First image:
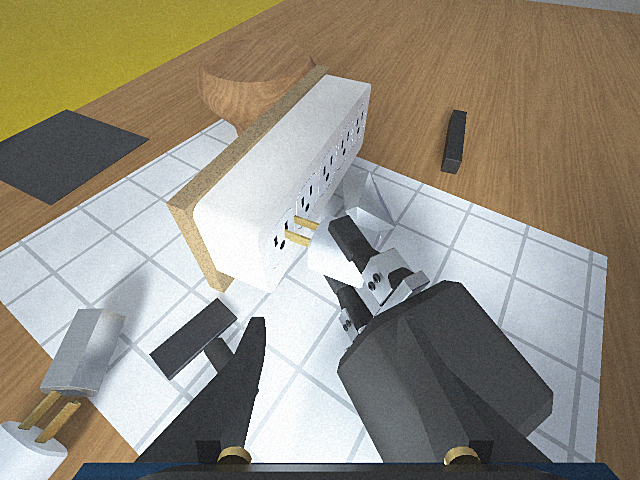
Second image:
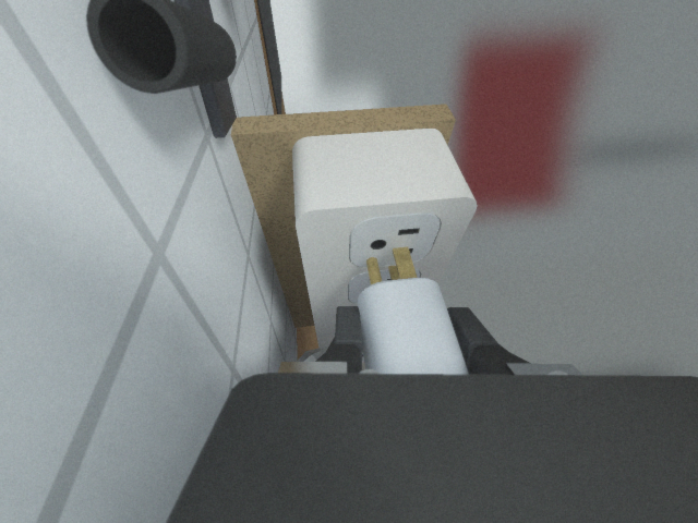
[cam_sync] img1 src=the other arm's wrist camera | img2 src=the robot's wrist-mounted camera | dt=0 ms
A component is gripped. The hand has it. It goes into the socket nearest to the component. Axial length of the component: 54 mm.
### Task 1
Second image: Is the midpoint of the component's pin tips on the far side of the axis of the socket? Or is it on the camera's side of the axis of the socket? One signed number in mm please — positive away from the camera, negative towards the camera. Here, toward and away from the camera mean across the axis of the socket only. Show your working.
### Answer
The second image: tip at (385, 258), socket at (393, 243)
The first image: tip at (290, 231), socket at (281, 239)
Let g be the gap along the axis, d the offset away from the second image's camera, and s the offset to the right in the second image
s ≈ -4.5 mm
In the second image it looks 5.2 mm out along the axis: 0.81 g + 0.58 d + 0.01 s = 5.2
In the first image it looks -6.4 mm across the axis (down is positive): -0.95 d - 0.3 s = -6.4
Solving: g = 0.6 mm, d = 8.2 mm
Answer: 8.2
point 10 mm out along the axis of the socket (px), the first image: (296, 244)
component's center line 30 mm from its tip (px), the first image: (334, 247)
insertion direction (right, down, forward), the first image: [-0.91, -0.33, 0.25]
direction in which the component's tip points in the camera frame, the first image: [-0.91, -0.33, 0.25]
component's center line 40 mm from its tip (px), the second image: (408, 353)
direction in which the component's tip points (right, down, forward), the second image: [-0.12, -0.82, 0.55]
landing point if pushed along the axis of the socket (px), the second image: (385, 257)
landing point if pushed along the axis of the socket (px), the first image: (289, 230)
